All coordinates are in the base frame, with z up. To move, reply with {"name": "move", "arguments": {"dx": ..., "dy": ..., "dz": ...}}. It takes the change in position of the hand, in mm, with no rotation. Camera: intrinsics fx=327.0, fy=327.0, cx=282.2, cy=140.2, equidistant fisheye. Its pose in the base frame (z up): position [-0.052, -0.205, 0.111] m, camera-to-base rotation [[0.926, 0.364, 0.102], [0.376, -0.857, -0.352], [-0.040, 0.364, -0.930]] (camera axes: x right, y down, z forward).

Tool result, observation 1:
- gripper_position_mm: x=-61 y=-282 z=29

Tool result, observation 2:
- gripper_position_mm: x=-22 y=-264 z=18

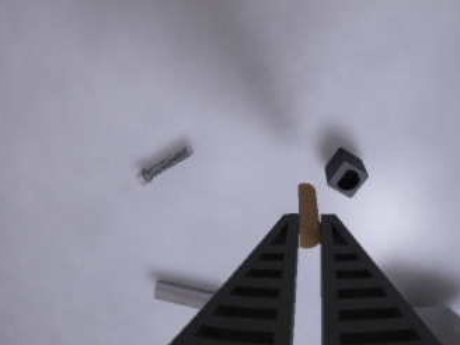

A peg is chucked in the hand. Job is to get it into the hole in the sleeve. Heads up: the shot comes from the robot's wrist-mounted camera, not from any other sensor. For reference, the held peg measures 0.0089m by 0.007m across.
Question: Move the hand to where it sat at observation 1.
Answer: {"name": "move", "arguments": {"dx": -39, "dy": -18, "dz": 11}}
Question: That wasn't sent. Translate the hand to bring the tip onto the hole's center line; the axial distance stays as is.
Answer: {"name": "move", "arguments": {"dx": 16, "dy": 8, "dz": 0}}
